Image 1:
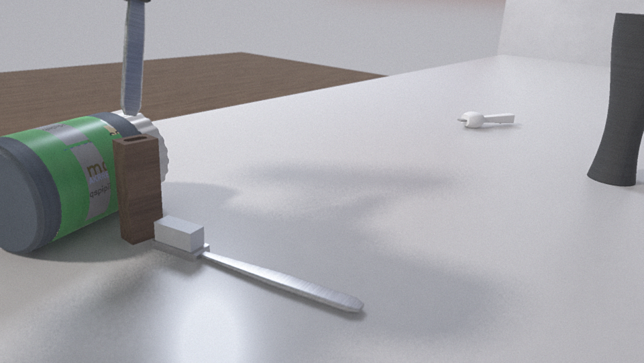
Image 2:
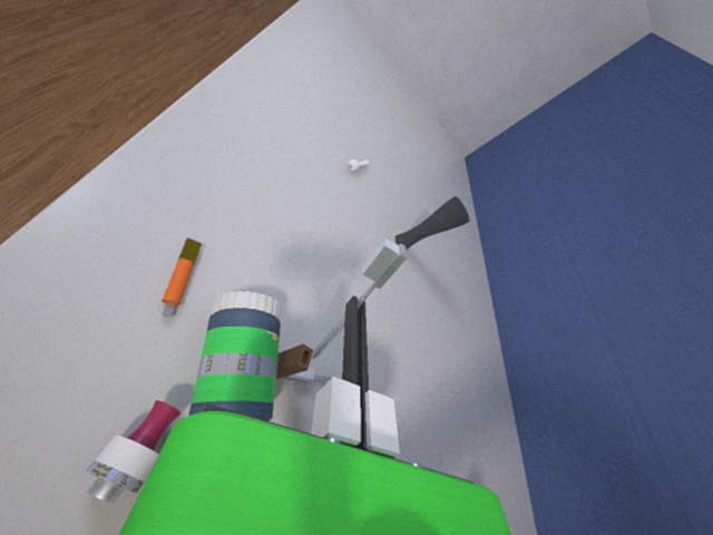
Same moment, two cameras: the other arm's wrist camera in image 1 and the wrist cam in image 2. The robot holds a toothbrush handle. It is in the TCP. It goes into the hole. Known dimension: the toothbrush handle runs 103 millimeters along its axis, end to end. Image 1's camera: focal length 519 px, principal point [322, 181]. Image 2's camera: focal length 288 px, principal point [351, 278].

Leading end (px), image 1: [130, 115]
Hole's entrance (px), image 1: [135, 138]
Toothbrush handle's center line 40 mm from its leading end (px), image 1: [135, 23]
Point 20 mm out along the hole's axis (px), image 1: [132, 94]
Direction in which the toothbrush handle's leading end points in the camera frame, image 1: [-0.05, 1.00, -0.01]
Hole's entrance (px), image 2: [305, 356]
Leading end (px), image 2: [314, 356]
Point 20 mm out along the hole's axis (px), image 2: [322, 351]
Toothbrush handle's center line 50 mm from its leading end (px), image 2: [351, 312]
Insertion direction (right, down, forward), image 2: [-0.69, 0.37, 0.63]
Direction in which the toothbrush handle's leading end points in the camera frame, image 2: [-0.52, 0.68, 0.51]
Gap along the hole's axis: 11 mm
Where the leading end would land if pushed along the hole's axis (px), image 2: [304, 359]
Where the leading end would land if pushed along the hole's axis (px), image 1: [132, 139]

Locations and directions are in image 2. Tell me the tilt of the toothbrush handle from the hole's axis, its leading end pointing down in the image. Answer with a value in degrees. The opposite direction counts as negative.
21.4

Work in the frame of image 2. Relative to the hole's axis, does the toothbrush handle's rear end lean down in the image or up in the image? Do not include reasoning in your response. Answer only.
Up

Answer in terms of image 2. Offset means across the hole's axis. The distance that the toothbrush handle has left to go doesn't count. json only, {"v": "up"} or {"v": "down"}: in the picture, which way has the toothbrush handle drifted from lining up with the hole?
{"v": "down"}

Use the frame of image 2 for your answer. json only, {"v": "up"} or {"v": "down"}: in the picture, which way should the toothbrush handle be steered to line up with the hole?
{"v": "up"}

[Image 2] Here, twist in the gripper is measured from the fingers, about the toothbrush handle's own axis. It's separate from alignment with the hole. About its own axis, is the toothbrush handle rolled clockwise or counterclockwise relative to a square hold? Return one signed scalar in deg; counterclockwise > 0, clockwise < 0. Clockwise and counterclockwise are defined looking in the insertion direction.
-4.1

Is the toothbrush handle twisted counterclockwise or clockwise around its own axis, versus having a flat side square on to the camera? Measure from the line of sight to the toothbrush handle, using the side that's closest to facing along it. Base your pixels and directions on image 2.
Counterclockwise

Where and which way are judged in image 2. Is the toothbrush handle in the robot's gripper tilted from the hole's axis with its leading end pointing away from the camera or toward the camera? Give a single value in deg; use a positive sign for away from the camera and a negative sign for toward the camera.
0.6

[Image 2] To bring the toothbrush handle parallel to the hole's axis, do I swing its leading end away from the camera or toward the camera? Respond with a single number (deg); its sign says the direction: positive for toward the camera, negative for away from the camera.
0.6

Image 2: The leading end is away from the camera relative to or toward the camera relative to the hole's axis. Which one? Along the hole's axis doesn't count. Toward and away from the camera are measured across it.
Toward

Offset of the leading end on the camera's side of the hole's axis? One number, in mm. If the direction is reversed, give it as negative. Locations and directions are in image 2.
1

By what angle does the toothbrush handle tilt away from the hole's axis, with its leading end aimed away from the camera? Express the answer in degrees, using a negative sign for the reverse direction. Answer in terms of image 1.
-20.2
